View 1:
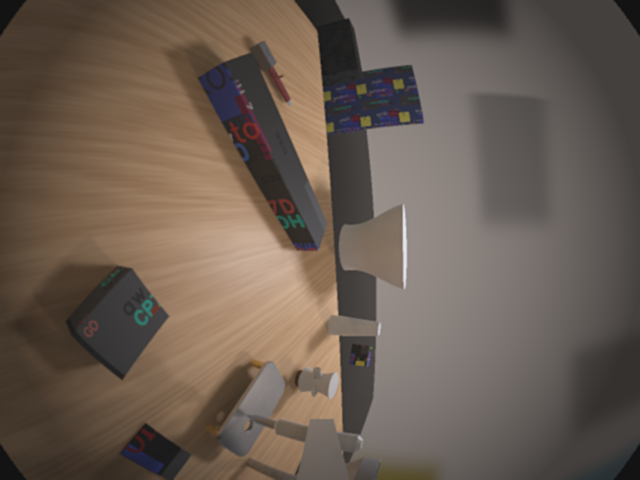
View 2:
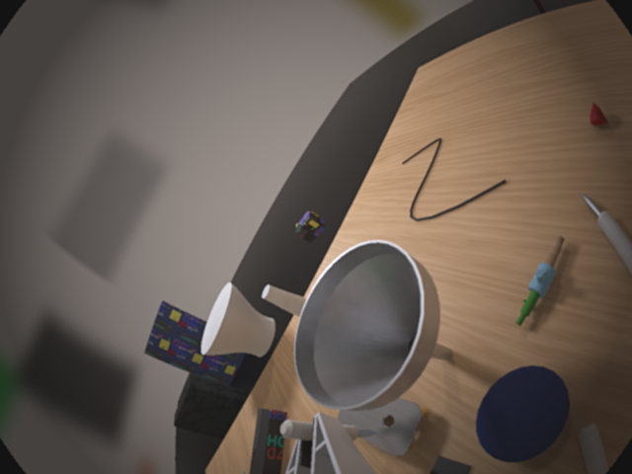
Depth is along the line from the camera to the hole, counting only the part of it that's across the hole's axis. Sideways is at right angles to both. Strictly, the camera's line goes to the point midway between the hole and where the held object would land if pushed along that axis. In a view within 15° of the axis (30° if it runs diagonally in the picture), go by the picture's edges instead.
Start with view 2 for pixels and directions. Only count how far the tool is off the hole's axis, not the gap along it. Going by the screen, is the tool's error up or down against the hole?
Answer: The error is down on the screen.
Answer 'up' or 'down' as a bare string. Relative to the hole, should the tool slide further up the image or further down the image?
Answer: up
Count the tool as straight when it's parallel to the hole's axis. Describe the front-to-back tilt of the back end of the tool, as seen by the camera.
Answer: Leaning away from the camera
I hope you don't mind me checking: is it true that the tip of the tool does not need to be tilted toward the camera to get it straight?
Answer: Yes
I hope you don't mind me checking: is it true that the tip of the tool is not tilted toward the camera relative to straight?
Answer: No
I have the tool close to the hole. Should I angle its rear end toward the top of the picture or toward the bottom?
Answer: Bottom
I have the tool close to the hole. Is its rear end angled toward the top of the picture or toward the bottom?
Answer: Top
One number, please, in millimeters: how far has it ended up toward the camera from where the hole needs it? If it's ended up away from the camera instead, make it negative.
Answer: -7.8 mm
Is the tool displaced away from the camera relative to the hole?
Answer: Yes
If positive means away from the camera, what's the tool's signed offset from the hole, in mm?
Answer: +7.8 mm
